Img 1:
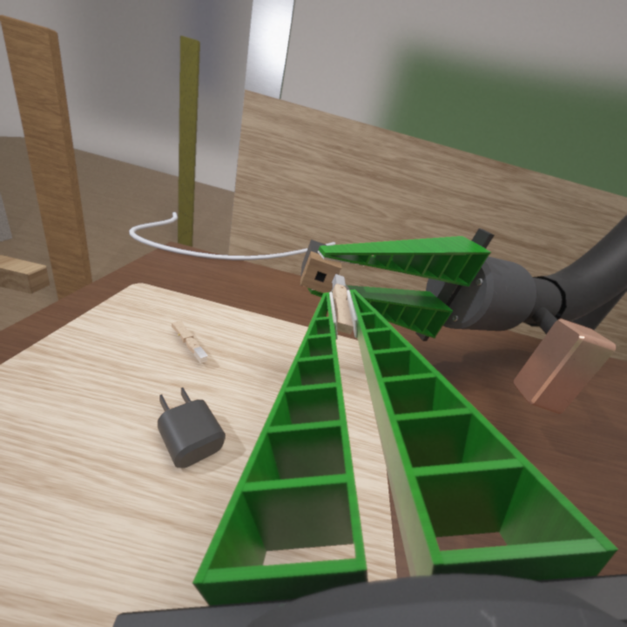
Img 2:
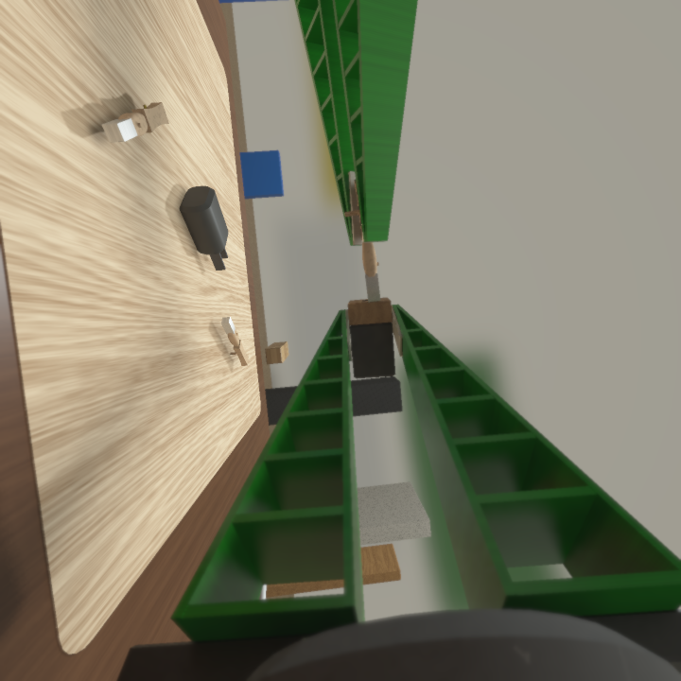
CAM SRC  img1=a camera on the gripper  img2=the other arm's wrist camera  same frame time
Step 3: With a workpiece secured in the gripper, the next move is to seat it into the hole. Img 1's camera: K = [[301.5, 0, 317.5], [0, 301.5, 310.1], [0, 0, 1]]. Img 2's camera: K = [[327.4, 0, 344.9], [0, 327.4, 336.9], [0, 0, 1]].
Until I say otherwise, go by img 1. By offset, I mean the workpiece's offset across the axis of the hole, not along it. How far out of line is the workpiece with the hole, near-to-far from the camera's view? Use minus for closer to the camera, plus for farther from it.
+3 mm

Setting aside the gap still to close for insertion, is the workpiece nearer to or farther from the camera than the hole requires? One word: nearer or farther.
farther

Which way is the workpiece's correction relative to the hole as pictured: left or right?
Left

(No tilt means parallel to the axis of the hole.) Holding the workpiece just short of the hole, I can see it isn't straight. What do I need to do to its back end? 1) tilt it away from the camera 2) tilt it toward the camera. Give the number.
2

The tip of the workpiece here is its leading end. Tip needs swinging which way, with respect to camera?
Away from the camera.

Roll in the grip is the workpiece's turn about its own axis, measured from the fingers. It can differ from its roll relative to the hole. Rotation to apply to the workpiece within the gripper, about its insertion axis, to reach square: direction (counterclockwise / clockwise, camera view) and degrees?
counterclockwise, 26°

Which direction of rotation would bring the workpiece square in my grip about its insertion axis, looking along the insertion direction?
Counterclockwise

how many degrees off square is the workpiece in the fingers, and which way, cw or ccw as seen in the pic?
26° cw
